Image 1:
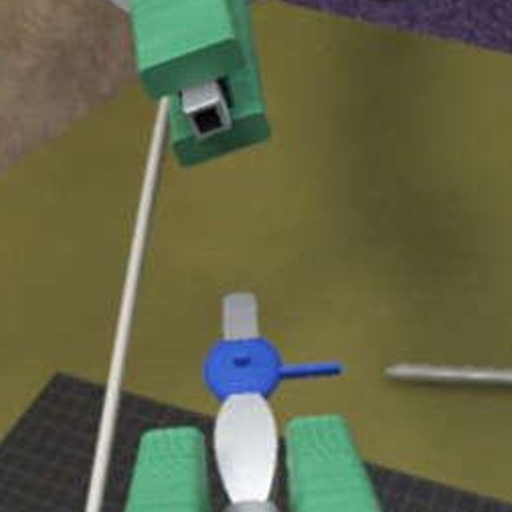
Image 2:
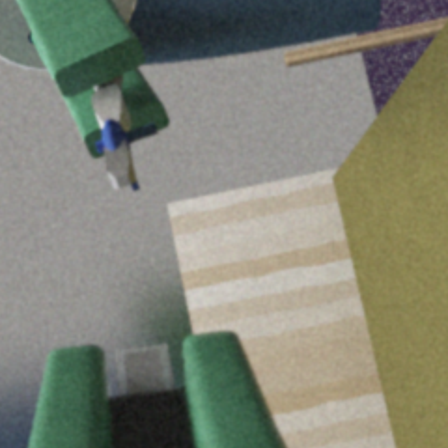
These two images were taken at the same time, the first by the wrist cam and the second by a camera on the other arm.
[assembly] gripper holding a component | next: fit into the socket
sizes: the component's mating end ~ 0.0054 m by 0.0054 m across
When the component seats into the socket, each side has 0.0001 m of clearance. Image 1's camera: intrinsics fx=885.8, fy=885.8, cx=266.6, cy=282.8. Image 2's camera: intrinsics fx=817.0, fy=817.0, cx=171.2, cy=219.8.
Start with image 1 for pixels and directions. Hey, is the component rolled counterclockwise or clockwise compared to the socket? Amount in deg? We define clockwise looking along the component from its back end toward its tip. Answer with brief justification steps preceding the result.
Across its tip, its midline runs from (231, 300) to (248, 299)
Matched to the socket, that would run from (232, 301) to (247, 297)
So it's rolled about 14° clockwise
Answer: Clockwise, 14°
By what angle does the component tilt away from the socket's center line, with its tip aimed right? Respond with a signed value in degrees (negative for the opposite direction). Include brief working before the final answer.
Tip at (239, 299)
30 mm back along its center line: (246, 434)
If it were straight, that would be at (260, 432)
The difference has a component of 13.8 px left
At about 6.8 px/mm, that's 13.8 / 6.8 = 2.0 mm
Its back end leans asin(2.0 / 30) = 4° that way, so its tip points right
Answer: 4
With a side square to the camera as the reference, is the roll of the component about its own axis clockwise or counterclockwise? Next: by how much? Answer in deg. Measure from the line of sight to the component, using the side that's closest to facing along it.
Counterclockwise, 3°
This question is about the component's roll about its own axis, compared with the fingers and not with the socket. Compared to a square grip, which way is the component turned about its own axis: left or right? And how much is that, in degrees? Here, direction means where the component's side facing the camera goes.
Left, 1°
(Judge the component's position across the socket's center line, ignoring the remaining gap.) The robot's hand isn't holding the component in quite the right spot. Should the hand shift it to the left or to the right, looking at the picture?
It should shift it to the left.
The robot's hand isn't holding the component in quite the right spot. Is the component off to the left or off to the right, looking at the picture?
It's off to the right.
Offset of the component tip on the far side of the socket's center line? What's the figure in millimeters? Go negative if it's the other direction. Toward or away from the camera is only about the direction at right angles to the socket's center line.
0.7
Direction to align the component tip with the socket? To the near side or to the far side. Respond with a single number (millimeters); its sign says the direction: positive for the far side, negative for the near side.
-0.7
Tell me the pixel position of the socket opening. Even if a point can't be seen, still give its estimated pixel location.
(207, 120)
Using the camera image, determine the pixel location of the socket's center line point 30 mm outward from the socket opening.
(218, 195)
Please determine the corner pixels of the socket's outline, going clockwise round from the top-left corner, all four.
(191, 114), (215, 105), (223, 126), (200, 134)
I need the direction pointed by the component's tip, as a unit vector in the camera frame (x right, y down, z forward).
[-0.06, -0.65, 0.76]
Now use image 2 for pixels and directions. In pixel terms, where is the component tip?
(122, 181)
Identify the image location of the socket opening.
(142, 364)
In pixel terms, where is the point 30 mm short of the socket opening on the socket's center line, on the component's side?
(128, 258)
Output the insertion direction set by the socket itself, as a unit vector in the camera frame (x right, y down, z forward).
[0.12, 0.53, -0.84]
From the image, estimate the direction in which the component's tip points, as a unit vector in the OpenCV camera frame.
[0.14, 0.58, -0.80]
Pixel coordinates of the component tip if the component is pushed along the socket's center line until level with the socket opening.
(149, 368)
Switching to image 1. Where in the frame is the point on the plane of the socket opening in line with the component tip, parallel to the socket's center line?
(212, 122)
